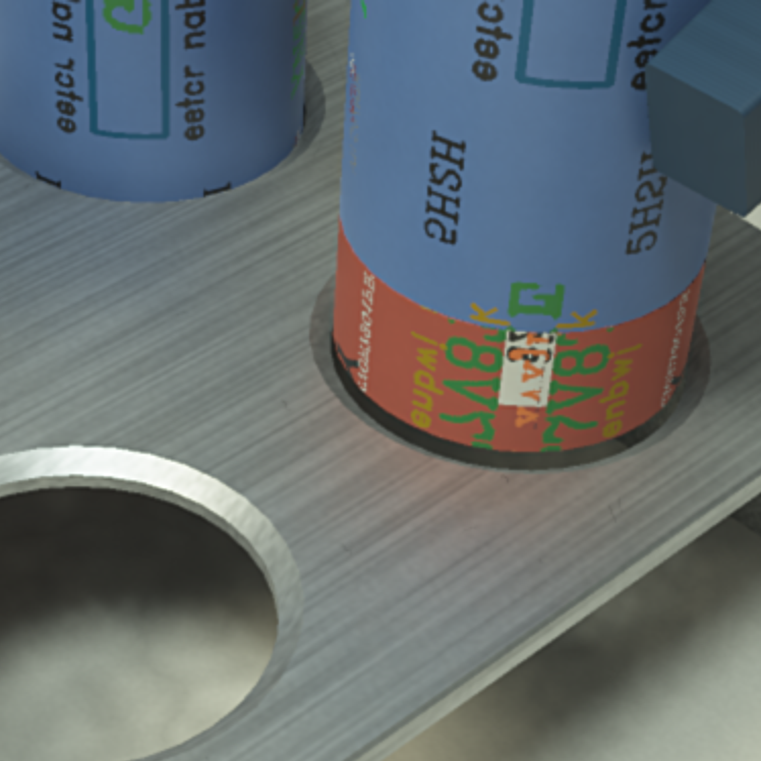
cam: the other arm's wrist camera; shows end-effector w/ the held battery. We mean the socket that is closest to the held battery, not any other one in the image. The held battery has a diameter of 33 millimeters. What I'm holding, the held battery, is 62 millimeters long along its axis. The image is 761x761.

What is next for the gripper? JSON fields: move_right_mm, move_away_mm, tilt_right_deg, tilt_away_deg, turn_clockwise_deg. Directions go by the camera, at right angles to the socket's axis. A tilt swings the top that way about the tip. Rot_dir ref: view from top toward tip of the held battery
{"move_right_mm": 0.1, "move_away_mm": 0.0, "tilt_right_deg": 0, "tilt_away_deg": 0, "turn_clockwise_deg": 0}
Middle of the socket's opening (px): [510, 339]
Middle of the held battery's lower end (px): [510, 337]
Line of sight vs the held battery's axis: 52 degrees
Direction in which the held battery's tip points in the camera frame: [-0.08, 0.70, 0.71]
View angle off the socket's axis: 52 degrees
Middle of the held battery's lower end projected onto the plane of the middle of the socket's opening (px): [509, 338]
